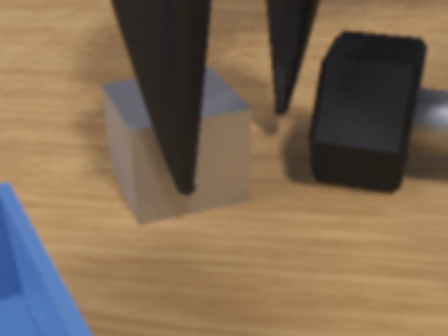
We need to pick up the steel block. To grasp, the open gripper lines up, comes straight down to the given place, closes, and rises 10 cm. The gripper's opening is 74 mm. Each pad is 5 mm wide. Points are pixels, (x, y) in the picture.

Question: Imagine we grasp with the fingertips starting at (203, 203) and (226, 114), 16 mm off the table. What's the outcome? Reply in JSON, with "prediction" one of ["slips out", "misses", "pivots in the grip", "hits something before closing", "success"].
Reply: {"prediction": "slips out"}
